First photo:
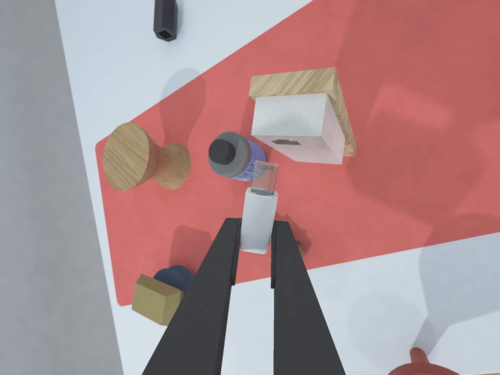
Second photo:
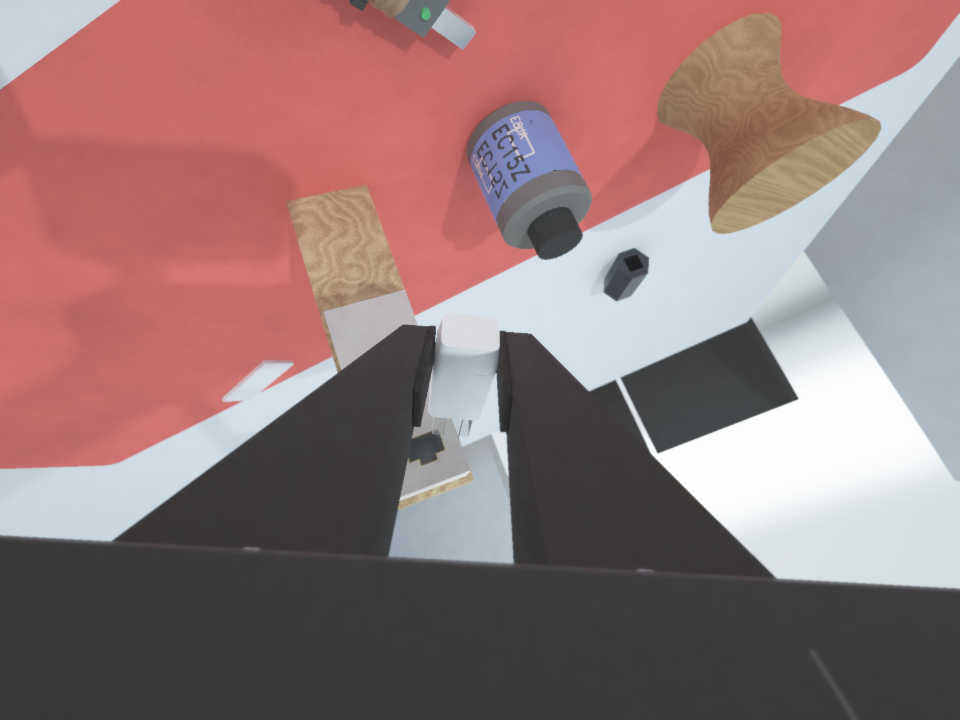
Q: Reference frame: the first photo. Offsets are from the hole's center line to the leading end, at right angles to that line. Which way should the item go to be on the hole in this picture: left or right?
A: right
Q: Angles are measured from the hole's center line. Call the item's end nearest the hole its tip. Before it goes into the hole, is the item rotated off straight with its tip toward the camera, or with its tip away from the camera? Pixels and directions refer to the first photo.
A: It's rotated with its tip toward the camera.
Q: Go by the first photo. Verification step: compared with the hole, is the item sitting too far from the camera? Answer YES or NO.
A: YES
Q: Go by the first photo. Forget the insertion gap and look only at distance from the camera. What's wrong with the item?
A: Too far from the camera.
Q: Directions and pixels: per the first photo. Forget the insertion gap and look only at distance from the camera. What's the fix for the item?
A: Move it toward the camera.
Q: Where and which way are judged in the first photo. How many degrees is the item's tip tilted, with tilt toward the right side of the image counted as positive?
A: 2°
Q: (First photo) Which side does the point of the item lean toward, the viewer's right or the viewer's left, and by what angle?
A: The viewer's right, 2°
